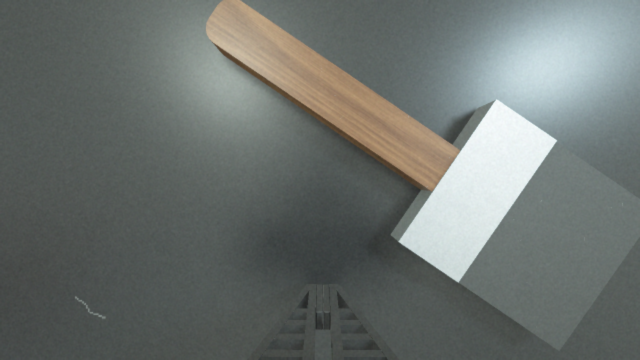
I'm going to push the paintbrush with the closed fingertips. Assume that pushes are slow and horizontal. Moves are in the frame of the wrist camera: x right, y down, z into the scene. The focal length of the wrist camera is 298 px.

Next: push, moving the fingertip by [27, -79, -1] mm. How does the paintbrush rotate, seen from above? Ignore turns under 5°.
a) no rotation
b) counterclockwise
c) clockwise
c

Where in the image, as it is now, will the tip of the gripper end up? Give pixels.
[394, 86]

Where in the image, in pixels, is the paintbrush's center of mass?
[452, 180]

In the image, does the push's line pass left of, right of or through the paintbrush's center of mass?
Left of it
